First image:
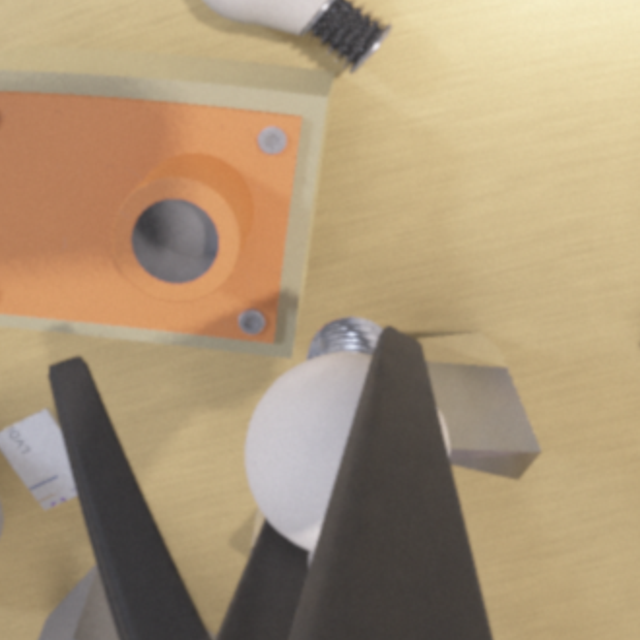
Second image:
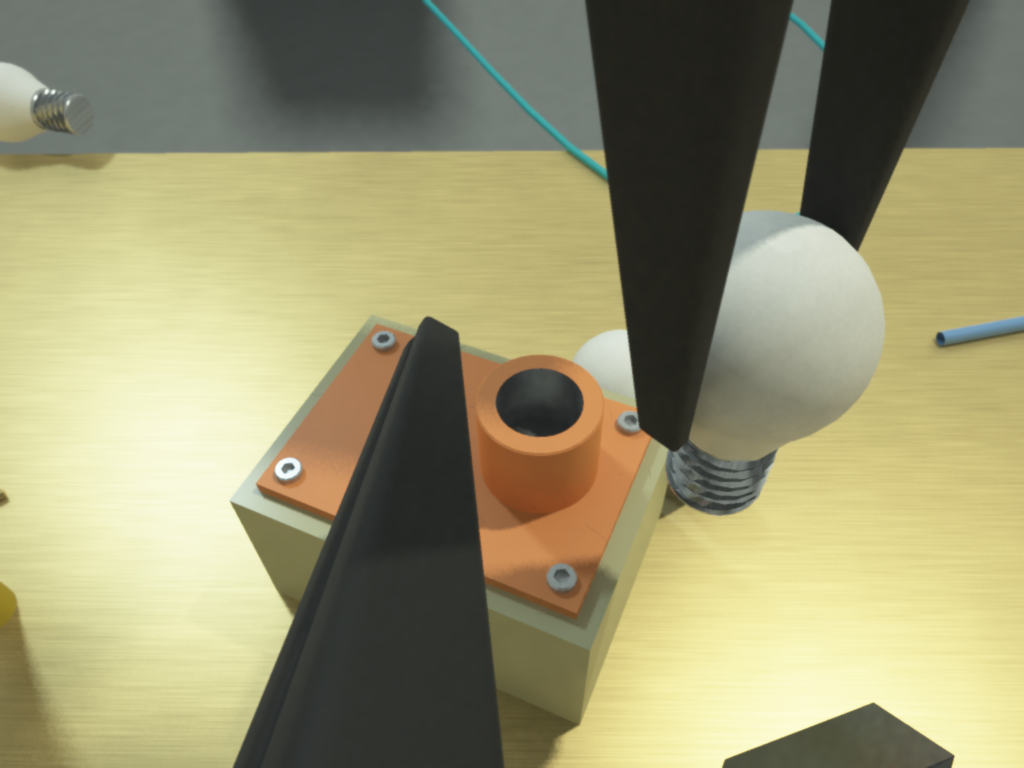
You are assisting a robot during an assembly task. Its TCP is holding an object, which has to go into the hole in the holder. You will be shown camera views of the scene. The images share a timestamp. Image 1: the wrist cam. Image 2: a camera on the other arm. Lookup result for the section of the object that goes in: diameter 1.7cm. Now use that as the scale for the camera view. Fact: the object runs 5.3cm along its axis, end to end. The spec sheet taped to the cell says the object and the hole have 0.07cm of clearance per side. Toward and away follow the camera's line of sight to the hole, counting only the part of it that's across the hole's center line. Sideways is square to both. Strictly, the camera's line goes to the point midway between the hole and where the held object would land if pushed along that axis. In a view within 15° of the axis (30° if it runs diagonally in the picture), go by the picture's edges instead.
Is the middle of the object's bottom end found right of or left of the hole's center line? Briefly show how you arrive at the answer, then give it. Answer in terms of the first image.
Leading end at [351, 354], hole at [174, 241]
Gap along the axis ≈ 13.8 mm
Pushed straight in, it lands at [352, 325]
Its miss has a component of 194.7 px right
Scale that way ≈ 4.89 px/mm
Offset = 194.7 / 4.89 = 39.8 mm
So: Right
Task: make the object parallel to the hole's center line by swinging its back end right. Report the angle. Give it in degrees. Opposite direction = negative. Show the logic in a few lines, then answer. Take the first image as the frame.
Leading end at [351, 354]
20 mm back along its center line: [349, 403]
If it were straight, that would be at [349, 403]
The difference has a component of 0.0 px left
At about 5.72 px/mm, that's 0.0 / 5.72 = 0.0 mm
Its back end leans asin(0.0 / 20) = 0° that way
So: 0
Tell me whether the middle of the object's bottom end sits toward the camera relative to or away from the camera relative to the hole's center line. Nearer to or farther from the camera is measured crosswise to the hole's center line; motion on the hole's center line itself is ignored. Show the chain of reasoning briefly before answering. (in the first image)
The first image: leading end at [351, 354], hole at [174, 241]
The second image: leading end at [713, 476], hole at [539, 401]
Let g be the gap along the axis, d the offset away from the first image's camera, and s the offset to the right in the first image
s ≈ 39.8 mm
In the first image it looks 0.2 mm out along the axis: 0.37 g + 0.89 d - 0.28 s = 0.2
In the second image it looks -12.5 mm out along the axis: 0.62 g - 0.66 d - 0.42 s = -12.5
Solving: g = 14.1 mm, d = 6.9 mm
So: Away
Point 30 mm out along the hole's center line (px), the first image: [140, 297]
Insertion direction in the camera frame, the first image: [-0.06, -0.54, 0.84]
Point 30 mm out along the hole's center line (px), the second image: [540, 297]
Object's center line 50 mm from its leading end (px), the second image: [779, 255]
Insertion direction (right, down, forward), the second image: [0.02, 0.64, 0.77]
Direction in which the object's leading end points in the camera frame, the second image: [0.02, 0.64, 0.77]
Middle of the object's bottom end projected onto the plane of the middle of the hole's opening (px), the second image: [700, 517]
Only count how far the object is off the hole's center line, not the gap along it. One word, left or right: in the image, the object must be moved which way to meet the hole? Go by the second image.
left
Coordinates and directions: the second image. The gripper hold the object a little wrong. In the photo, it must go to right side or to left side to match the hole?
Left side
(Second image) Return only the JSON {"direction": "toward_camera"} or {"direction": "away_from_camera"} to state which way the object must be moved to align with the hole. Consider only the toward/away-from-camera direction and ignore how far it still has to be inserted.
{"direction": "away_from_camera"}
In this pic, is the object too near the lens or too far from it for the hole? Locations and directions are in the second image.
Too near
